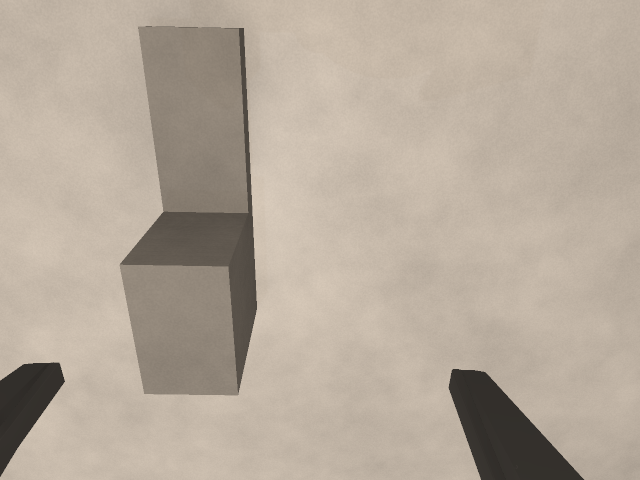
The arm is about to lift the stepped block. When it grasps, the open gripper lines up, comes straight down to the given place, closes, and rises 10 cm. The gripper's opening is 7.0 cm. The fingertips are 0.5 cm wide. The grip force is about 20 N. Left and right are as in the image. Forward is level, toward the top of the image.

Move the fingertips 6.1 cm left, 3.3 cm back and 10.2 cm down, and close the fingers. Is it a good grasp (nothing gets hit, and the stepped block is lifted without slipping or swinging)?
No

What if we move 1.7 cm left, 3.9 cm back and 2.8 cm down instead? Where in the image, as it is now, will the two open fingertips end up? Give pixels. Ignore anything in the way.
[87, 410] and [343, 414]

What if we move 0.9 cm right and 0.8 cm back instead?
[122, 403] and [493, 409]
